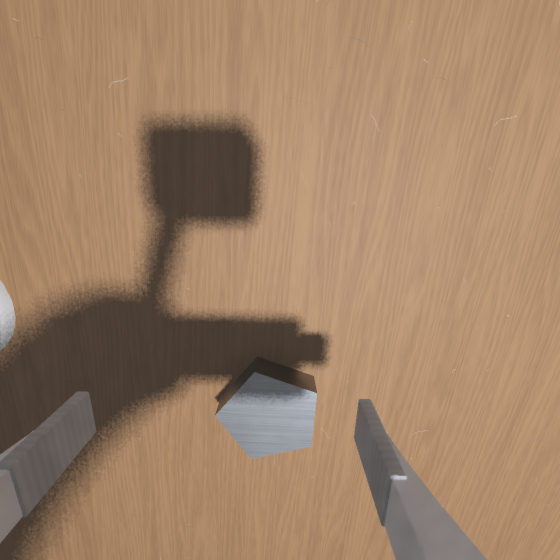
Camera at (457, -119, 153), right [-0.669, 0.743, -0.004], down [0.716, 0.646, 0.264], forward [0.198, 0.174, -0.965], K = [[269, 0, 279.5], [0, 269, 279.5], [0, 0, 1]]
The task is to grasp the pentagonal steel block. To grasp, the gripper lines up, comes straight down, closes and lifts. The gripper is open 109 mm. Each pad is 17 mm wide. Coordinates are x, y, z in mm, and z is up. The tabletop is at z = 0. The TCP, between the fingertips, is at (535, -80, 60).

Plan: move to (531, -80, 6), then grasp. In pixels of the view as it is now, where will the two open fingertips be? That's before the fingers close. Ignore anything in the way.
(156, 341) and (336, 346)

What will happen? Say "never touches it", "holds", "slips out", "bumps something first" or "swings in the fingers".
never touches it
